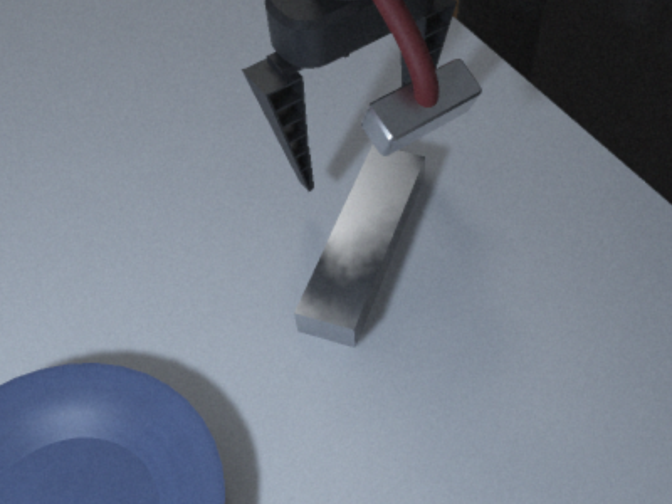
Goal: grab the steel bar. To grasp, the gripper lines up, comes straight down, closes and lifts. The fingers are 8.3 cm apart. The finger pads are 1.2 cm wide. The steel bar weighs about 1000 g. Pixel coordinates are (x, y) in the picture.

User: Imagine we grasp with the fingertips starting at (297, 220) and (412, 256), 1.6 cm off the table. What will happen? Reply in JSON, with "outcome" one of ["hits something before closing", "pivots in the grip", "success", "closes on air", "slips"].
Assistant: {"outcome": "success"}
